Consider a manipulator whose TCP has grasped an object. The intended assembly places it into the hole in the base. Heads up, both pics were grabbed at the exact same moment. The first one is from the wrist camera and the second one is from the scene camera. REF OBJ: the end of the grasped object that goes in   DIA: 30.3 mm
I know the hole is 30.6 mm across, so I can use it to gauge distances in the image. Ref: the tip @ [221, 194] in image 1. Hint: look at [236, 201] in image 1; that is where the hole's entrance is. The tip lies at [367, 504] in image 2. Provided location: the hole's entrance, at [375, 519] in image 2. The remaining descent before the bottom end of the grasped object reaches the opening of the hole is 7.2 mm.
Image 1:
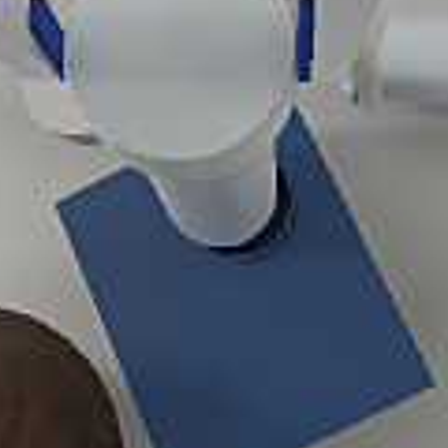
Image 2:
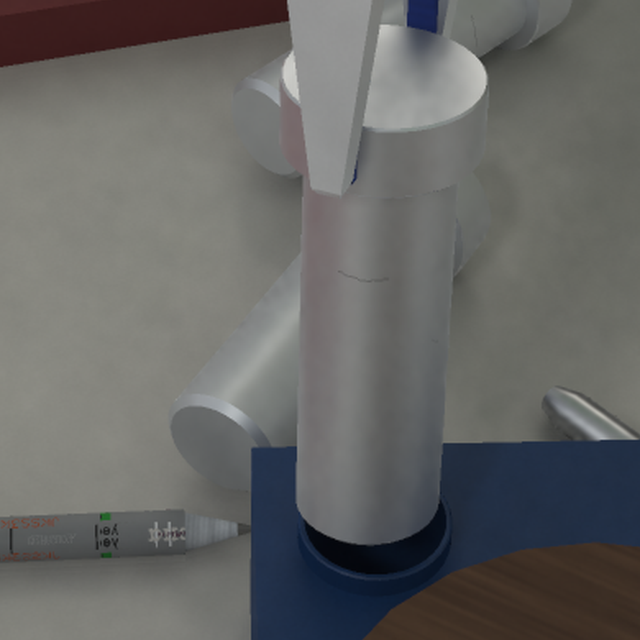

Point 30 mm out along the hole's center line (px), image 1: [212, 182]
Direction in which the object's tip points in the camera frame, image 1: [0.00, 0.27, 0.96]
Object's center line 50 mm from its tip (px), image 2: [375, 312]
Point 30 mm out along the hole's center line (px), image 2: [380, 424]
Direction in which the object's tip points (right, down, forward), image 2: [-0.07, 0.82, 0.57]
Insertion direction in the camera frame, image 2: [-0.08, 0.71, 0.70]
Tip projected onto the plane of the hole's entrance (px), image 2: [365, 527]
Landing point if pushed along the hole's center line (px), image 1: [227, 198]
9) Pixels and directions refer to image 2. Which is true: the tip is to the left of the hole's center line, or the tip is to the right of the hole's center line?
Left
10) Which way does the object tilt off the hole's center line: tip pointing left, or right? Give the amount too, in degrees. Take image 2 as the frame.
Right, 1°
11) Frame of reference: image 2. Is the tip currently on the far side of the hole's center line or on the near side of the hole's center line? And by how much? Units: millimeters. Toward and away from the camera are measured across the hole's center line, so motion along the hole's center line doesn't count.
Near side, 2 mm
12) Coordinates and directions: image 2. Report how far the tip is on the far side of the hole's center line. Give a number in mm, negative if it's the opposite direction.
-2
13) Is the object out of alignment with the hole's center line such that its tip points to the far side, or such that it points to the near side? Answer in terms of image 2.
Near side
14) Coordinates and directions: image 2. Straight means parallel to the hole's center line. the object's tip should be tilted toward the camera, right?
no
